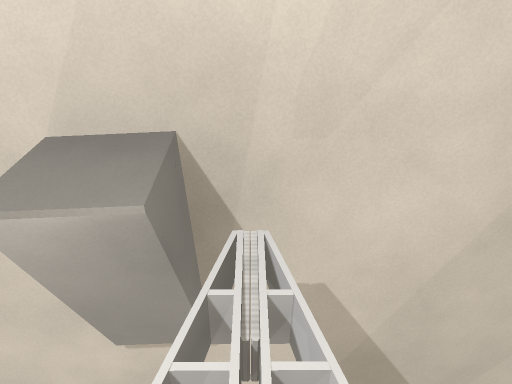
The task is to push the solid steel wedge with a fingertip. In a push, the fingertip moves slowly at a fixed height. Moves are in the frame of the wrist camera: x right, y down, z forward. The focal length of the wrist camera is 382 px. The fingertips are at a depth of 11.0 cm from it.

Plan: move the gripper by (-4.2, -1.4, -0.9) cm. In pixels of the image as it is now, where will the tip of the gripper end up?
(92, 203)

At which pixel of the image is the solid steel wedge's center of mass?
(122, 249)

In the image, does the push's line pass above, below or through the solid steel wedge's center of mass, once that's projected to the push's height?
Above it

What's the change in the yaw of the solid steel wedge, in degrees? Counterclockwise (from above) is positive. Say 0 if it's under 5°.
31

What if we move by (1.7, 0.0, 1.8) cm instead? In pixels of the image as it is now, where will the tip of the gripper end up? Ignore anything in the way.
(302, 242)
